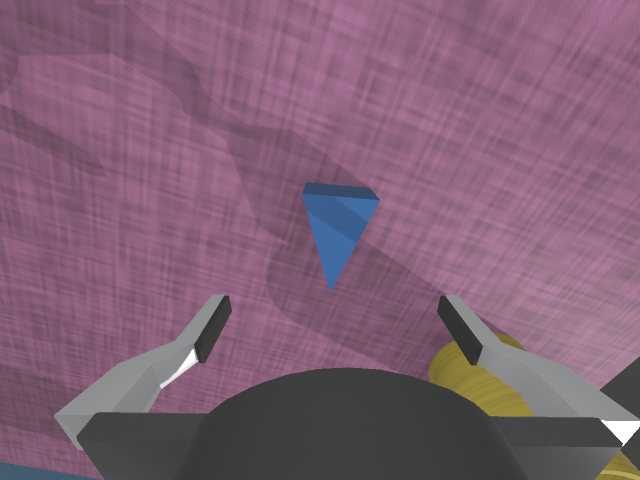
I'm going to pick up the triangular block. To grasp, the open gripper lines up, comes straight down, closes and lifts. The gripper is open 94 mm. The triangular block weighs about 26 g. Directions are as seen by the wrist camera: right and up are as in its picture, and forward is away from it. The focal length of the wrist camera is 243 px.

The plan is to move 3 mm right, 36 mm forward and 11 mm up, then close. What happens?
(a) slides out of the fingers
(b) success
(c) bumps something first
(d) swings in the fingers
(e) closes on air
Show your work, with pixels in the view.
Open fingertips: (256, 269) and (413, 269)
Their height above the table: 13 mm
Way in: clear.
The fingers overlap it by 16 mm from their tips.
Width at the pads: 6 mm
Once gripped, the pads press on it about 20° from head-on.
Weight: about 26 g
Center of mass: (335, 223), 30 mm horizontally from the middle of where it's gripped
The pads can hold that.
Answer: b
